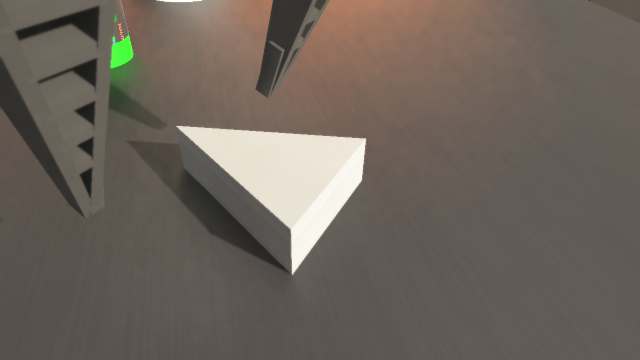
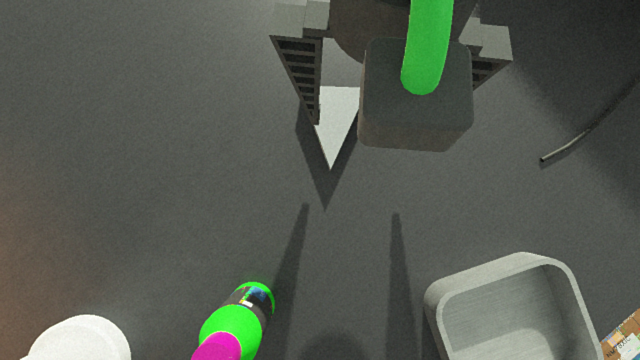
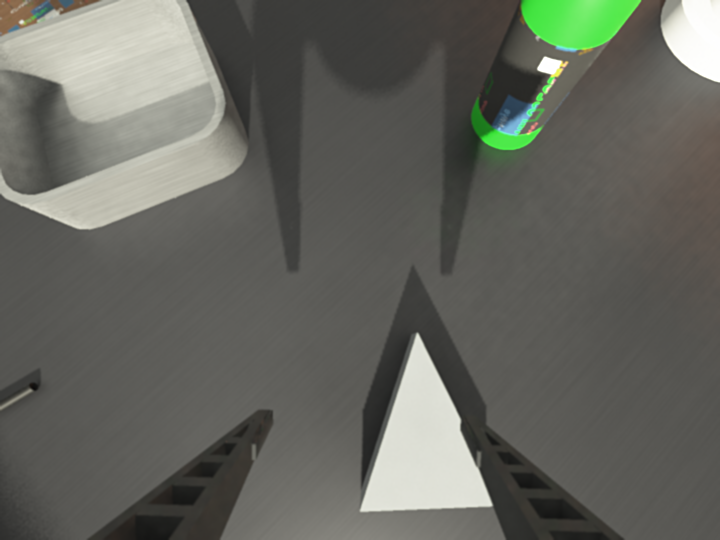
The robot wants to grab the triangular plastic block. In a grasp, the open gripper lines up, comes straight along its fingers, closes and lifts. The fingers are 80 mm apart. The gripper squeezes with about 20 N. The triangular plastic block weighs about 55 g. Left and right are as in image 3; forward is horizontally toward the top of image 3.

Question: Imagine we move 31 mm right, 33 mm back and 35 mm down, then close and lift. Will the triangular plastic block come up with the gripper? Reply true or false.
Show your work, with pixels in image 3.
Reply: Open fingertips: [349, 474] and [508, 479]
Their height above the table: 9 mm
Way in: clear.
The fingers overlap it by 17 mm from their tips.
Width at the pads: 64 mm
Once gripped, the pads press on it about 10° from head-on.
Weight: about 55 g
Center of mass: [422, 439]
The pads can hold that.
Answer: true
